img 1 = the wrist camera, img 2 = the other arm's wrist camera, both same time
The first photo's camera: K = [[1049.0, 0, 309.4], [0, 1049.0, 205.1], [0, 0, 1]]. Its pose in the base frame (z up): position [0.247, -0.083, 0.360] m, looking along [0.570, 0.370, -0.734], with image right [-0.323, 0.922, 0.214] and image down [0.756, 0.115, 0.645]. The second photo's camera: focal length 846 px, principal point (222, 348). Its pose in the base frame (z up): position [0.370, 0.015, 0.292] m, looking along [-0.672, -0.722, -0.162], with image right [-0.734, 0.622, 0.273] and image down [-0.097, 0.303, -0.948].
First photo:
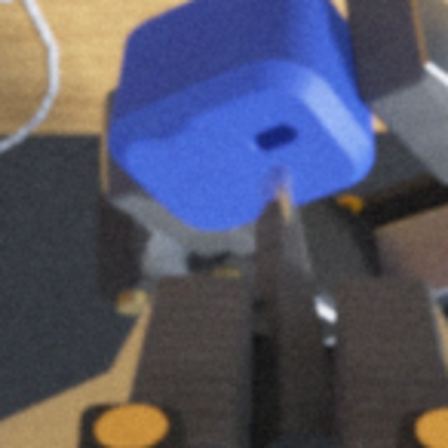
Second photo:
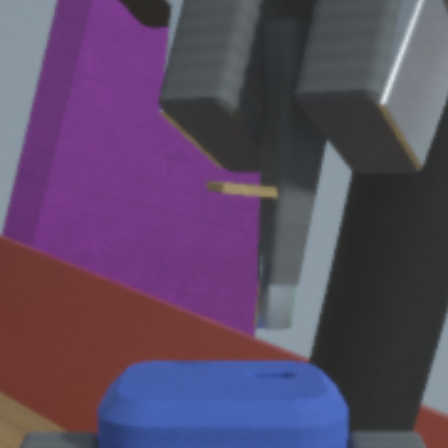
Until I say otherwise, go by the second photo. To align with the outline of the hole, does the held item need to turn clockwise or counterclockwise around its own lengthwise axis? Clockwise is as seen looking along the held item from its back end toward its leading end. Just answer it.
Clockwise
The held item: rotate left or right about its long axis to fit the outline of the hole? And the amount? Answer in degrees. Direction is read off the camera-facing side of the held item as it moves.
31° left
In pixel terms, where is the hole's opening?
(270, 374)
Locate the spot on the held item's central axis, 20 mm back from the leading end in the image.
(294, 134)
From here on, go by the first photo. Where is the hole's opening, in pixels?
(274, 139)
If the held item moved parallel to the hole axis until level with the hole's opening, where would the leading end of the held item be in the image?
(275, 139)
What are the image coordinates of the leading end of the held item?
(273, 177)
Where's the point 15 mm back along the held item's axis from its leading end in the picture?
(284, 300)
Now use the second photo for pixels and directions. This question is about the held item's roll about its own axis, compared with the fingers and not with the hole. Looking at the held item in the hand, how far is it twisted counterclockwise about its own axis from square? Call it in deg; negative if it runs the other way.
-28
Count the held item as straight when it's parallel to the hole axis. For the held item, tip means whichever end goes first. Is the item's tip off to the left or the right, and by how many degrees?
The left, 6°
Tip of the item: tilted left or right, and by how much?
Left by 6°
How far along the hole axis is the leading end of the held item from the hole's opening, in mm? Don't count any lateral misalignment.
5.2 mm
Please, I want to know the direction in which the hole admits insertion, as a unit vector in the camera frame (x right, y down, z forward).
[0.00, 0.98, 0.21]
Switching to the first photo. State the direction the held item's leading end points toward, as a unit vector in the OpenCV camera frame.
[-0.08, -0.75, 0.66]
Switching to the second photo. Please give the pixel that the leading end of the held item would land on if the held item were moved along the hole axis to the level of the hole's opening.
(271, 374)
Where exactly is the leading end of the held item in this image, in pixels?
(272, 327)
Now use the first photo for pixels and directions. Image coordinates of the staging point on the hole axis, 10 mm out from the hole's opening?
(271, 216)
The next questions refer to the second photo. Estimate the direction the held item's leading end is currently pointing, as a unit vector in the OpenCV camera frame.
[-0.10, 0.97, 0.21]
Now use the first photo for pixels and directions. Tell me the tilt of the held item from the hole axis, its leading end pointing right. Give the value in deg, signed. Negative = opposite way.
-5
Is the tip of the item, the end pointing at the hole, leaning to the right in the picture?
No
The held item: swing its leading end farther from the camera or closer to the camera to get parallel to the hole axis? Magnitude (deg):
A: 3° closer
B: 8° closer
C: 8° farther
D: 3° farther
A
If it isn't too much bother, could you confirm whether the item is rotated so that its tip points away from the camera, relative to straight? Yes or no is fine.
Yes
